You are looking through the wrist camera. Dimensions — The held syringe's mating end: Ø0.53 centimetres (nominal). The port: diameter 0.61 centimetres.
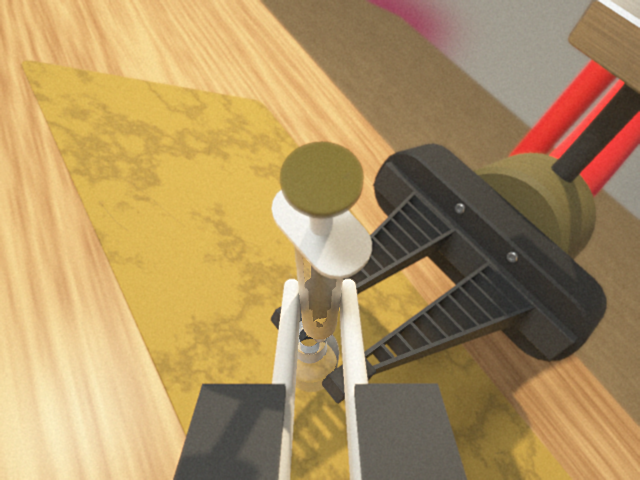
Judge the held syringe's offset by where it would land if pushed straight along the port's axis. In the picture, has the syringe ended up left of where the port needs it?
No
